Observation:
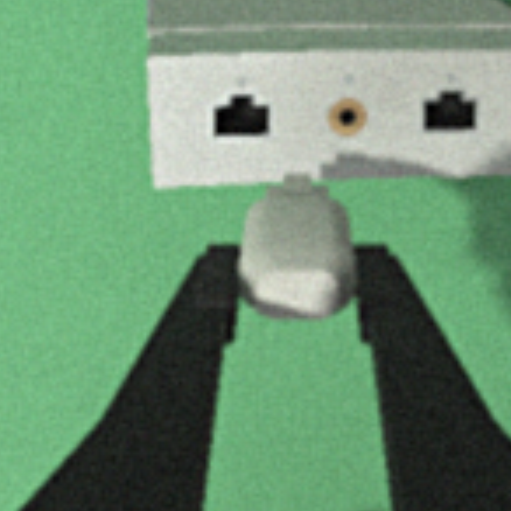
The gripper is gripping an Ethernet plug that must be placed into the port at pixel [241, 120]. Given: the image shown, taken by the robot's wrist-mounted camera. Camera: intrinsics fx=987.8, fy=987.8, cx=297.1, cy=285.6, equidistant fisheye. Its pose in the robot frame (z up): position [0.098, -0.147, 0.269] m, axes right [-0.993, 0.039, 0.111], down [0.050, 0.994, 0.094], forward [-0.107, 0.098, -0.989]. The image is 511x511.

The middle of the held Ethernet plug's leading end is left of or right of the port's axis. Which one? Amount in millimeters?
right, 6.4 mm
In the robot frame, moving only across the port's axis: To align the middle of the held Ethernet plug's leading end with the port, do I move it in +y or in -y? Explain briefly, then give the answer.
Move right ≈ -6.4 mm, along [-0.97, -0.24, 0.09]
Move away from the camera ≈ -10.6 mm, along [-0.25, 0.91, -0.34]
y: -6.4 × -0.24 + -10.6 × 0.91 = -8.1 mm
Answer: -y
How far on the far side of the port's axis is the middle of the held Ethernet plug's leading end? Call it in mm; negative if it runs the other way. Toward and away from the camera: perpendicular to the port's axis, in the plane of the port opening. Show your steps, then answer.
Leading end at (297, 201), port at (241, 120)
Gap along the axis ≈ 26.7 mm
Pushed straight in, it lands at (283, 157)
Its miss has a component of 46.7 px away from the camera
Scale that way ≈ 4.42 px/mm
Offset = 46.7 / 4.42 = 10.6 mm
Answer: 10.6
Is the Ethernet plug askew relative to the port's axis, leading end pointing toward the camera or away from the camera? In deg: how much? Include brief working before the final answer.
If it were straight, the Ethernet plug would be seen about 22° from end-on
It's seen about 19° from end-on
Its tail end leans 22 - 19 = 3° toward the camera, so its leading end points away from the camera
Answer: away, 3°
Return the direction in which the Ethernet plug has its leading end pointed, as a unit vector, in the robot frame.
[-0.12, -0.31, -0.94]
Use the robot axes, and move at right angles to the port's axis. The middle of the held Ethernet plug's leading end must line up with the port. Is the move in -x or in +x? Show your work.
Move right ≈ -6.4 mm, along [-0.97, -0.24, 0.09]
Move away from the camera ≈ -10.6 mm, along [-0.25, 0.91, -0.34]
x: -6.4 × -0.97 + -10.6 × -0.25 = 8.9 mm
Answer: +x
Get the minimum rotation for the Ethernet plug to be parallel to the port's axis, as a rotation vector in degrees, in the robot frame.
[-2, -6, 2]
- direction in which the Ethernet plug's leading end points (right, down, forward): [0.00, -0.40, 0.91]
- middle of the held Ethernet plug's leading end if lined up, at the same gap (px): (250, 160)
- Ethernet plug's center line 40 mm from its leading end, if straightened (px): (328, 292)
